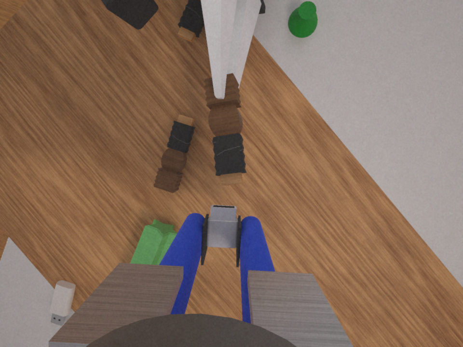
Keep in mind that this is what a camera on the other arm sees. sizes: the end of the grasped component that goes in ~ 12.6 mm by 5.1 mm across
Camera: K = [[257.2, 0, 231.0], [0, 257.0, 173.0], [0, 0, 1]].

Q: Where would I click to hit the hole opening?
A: (223, 206)

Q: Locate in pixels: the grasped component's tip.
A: (232, 184)

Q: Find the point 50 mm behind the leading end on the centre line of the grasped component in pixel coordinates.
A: (224, 105)

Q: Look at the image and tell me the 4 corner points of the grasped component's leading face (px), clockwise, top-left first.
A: (221, 185), (241, 183), (242, 183), (223, 185)

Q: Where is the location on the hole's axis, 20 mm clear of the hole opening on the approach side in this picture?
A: (225, 174)

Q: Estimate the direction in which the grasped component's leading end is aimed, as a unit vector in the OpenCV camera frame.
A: [0.10, 0.99, -0.09]

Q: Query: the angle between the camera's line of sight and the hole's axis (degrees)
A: 79°

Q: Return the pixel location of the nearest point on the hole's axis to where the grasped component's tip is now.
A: (225, 184)

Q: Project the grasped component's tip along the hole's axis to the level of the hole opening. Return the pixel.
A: (231, 207)

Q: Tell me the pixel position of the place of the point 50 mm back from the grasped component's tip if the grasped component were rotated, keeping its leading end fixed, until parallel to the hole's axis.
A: (236, 101)

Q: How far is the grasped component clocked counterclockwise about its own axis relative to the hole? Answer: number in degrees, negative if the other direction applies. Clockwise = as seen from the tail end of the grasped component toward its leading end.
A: -13

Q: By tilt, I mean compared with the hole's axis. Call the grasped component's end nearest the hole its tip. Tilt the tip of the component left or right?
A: Left

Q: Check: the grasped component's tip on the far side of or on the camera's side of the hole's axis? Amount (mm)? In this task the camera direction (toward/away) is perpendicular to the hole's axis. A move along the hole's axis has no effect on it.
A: Hard to tell from this view: somewhere between 11.0 mm to the camera's side and 3.0 mm to the far side. I'd look again from closer, or from another side.

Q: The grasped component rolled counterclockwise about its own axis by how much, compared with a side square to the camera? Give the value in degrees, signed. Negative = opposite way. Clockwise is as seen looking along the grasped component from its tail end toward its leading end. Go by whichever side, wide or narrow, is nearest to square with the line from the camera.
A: -13
